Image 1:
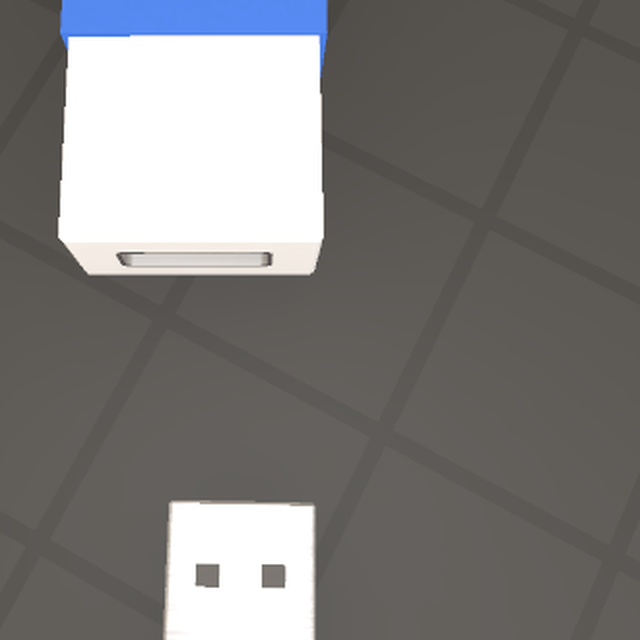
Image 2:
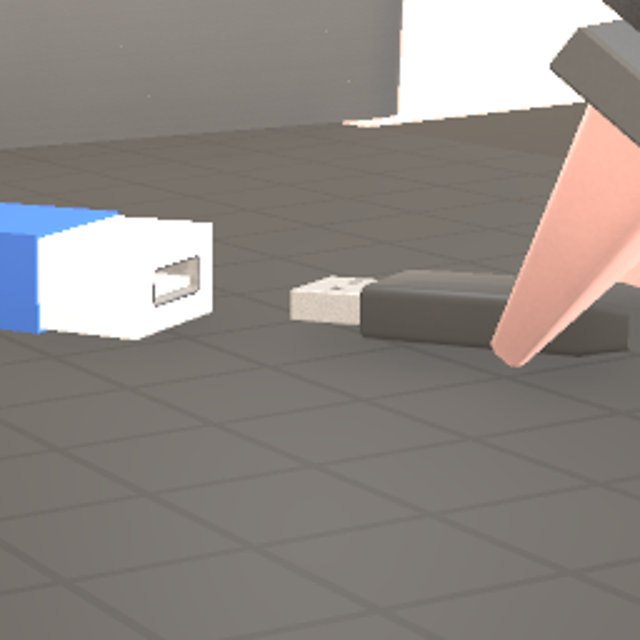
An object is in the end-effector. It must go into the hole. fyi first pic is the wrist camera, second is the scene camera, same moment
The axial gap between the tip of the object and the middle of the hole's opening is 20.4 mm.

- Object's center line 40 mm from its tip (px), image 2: x=574, y=317
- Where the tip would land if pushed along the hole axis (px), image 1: x=242, y=262
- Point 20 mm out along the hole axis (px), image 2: x=294, y=292
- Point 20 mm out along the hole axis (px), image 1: x=192, y=497
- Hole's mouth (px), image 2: x=177, y=281
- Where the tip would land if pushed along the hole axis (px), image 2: x=191, y=286
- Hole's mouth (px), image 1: x=195, y=259

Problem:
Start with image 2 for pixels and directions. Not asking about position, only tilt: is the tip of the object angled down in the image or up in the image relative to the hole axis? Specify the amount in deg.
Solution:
Down, 1°

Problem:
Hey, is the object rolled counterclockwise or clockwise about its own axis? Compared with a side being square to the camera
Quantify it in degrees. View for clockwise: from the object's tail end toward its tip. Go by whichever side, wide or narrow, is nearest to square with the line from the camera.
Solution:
Counterclockwise, 12°
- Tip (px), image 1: x=242, y=502
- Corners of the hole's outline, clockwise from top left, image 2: x=154, y=271, x=199, y=257, x=198, y=290, x=154, y=305
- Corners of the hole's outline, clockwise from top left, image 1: x=119, y=253, x=268, y=252, x=267, y=265, x=126, y=265

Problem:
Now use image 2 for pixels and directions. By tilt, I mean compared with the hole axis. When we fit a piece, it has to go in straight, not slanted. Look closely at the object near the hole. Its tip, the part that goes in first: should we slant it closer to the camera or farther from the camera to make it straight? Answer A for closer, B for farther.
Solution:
A

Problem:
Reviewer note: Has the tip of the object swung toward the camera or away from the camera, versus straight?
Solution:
The tip has swung 2° away from the camera.

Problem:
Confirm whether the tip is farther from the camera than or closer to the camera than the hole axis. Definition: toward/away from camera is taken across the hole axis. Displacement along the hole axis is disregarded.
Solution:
Farther

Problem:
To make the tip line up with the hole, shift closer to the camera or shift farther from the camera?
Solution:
Closer
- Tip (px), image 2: x=310, y=297

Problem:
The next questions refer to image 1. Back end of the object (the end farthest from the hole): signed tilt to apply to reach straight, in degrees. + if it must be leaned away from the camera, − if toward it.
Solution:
2°

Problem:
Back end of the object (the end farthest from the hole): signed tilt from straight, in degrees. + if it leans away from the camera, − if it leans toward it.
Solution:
-2°
